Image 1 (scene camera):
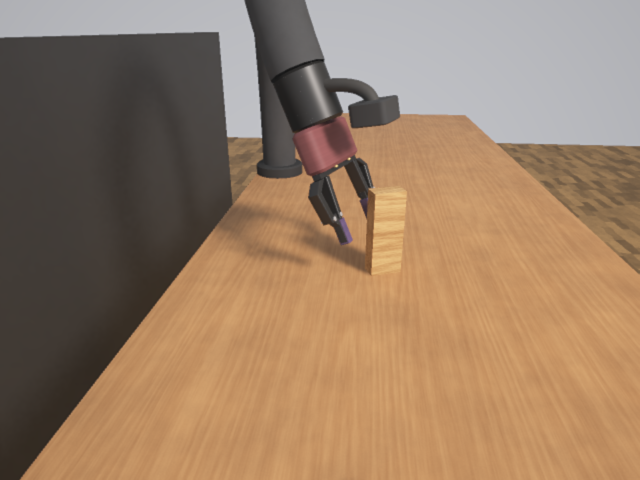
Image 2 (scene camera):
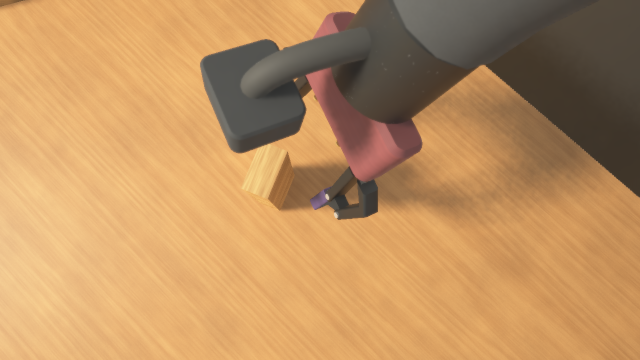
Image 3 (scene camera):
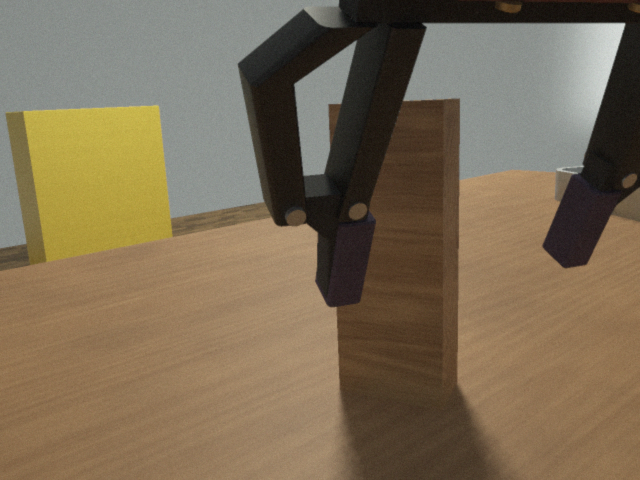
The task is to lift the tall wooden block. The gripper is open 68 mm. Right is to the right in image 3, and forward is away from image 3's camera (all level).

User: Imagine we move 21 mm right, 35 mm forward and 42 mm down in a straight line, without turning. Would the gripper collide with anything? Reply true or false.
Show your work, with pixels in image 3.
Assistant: Path of the gripper's tip: (458, 272) to (492, 351)
Height above the table: 48 mm to 6 mm
After 37 mm, a finger hits the tall wooden block at (385, 332).
Answer: true
